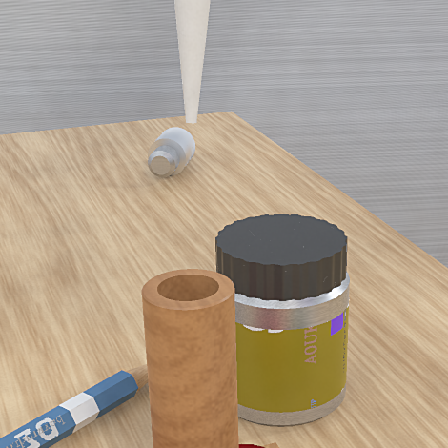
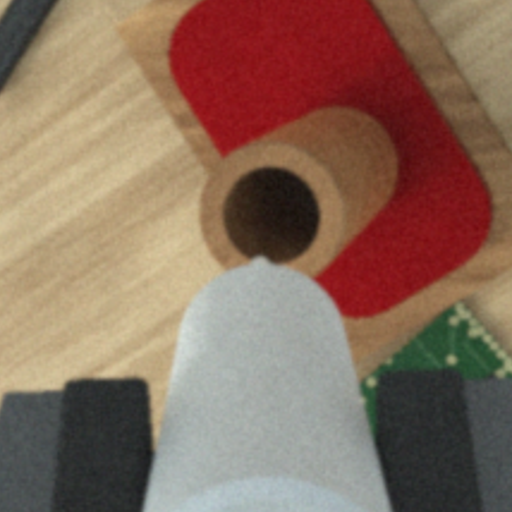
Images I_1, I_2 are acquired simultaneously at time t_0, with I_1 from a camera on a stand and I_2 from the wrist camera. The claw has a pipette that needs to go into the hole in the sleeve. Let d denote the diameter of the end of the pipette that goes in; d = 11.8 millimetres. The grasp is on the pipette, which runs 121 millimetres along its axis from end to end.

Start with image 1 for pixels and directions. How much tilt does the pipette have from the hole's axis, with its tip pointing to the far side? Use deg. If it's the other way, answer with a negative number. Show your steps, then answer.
If it were straight, the pipette would be seen about 74° from end-on
It's seen about 85° from end-on
Its rear end leans 85 - 74 = 11° to the far side, so its tip points to the near side
Answer: -11

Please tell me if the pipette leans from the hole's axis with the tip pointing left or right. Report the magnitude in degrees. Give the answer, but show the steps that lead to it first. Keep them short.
Tip at (191, 122)
20 mm back along its center line: (192, 29)
If it were straight, that would be at (187, 31)
The difference has a component of 5.0 px right
At about 4.68 px/mm, that's 5.0 / 4.68 = 1.1 mm
Its rear end leans asin(1.1 / 20) = 3° that way, so its tip points left
Answer: 3° left

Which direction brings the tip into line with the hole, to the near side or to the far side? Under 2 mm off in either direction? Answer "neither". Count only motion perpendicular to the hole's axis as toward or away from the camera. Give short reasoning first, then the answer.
Image 1: tip at (191, 122), hole at (188, 287)
Image 2: tip at (259, 266), hole at (271, 216)
Let g be the gap along the axis, d the offset away from image 1's camera, and s the offset to the right in image 1
s ≈ 2.4 mm
In image 1 it looks 36.6 mm out along the axis: 0.9 g + 0.43 d = 36.6
In image 2 it looks 4.8 mm out along the axis: 0.23 g - 0.91 d + 0.34 s = 4.8
Solving: g = 38.2 mm, d = 5.3 mm
Answer: Near side
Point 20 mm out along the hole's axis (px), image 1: (184, 207)
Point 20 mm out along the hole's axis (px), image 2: (243, 236)
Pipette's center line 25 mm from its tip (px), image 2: (260, 303)
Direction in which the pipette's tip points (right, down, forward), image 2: [0.00, -0.19, 0.98]
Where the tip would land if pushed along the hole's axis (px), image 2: (311, 222)
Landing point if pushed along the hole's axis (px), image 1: (198, 277)

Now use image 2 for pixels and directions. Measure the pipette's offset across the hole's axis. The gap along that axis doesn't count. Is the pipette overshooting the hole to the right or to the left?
right

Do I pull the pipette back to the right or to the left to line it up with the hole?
left

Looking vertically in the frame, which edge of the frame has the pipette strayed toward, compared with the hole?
The bottom edge

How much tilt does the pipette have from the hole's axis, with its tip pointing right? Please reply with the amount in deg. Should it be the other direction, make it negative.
-12

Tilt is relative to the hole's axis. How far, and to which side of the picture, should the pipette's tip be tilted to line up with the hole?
12° to the right
